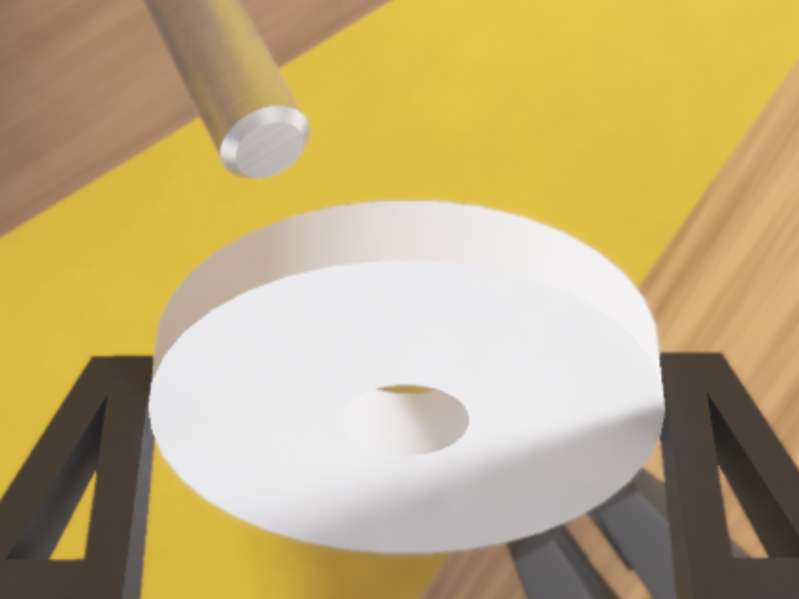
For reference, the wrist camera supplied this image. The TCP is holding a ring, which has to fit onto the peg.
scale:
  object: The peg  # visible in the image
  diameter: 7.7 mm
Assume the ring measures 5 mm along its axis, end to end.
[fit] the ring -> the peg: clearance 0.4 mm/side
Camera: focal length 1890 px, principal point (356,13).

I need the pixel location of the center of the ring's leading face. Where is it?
(405,358)
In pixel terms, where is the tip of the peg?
(269,150)
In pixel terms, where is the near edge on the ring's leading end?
(329,204)
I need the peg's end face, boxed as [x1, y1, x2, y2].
[235, 122, 303, 177]
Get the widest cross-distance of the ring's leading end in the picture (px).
499
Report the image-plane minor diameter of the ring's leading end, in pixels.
294
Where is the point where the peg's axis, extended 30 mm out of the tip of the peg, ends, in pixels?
(412,424)
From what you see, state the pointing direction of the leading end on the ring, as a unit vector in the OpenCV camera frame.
[0.01, -0.70, 0.72]
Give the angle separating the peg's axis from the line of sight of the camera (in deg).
46
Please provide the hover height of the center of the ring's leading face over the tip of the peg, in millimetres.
28.0
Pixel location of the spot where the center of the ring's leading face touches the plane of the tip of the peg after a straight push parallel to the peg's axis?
(270,106)
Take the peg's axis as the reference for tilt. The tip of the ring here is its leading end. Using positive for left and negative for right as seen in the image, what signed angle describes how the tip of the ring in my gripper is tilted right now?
-23°
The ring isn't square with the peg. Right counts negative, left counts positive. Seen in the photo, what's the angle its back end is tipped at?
23°
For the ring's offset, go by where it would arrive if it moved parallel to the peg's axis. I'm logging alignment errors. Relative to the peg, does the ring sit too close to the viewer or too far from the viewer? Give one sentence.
It sits too close to the viewer.
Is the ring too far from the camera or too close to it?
Too close to the camera, by 4.4 mm.
